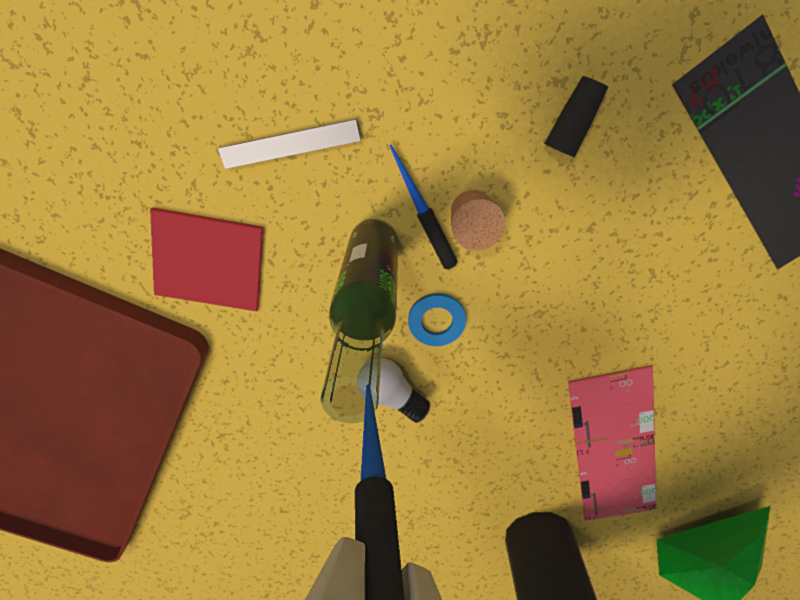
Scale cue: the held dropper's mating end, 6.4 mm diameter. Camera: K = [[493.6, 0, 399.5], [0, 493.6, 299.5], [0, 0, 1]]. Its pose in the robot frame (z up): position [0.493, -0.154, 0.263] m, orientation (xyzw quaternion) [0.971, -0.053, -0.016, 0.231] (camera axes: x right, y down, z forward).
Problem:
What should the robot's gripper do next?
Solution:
Tilt the held dropper's tail end 6° left, pivoting on its tip. Move the held dropper 5.0 mm left and 7.7 mm away from the camera. Then push it straight in.
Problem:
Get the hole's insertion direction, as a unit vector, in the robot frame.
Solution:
[0.00, 0.00, -1.00]
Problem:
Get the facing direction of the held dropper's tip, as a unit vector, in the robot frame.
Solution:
[-0.10, 0.01, -1.00]
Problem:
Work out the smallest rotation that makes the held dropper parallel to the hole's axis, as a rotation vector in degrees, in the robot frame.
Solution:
[-1, -6, 0]
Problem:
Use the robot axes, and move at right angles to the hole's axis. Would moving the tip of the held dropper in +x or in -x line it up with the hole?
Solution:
-x
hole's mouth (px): (349, 400)
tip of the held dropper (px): (368, 386)
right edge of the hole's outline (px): (368, 403)
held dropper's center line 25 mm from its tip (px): (371, 446)
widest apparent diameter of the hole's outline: 39 px
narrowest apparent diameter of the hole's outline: 31 px
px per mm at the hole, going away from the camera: 2.6
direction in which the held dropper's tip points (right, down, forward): [-0.09, -0.45, 0.89]
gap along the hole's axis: 1.8 mm
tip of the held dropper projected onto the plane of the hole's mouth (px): (368, 382)
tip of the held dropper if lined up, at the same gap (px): (348, 404)
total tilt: 6°
